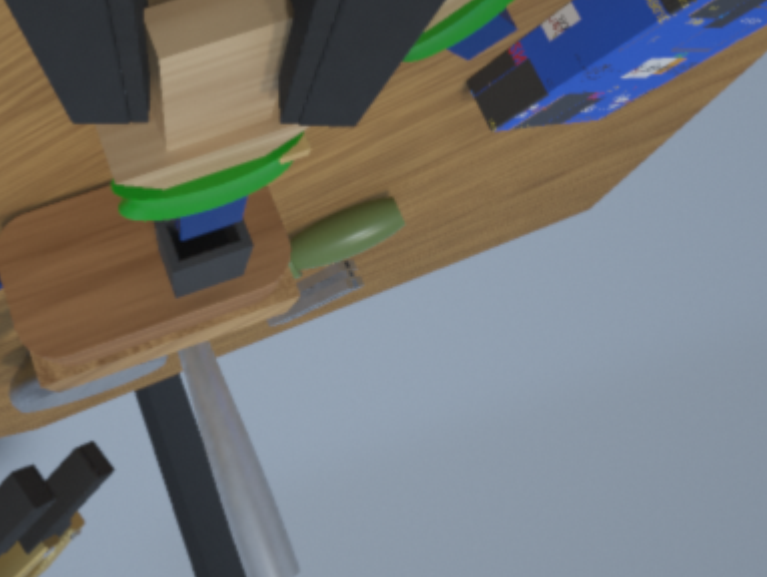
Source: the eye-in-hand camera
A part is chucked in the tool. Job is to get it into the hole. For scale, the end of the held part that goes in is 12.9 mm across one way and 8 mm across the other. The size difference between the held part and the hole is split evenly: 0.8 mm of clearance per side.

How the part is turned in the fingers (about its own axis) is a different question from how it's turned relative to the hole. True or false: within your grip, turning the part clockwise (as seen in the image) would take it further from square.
False
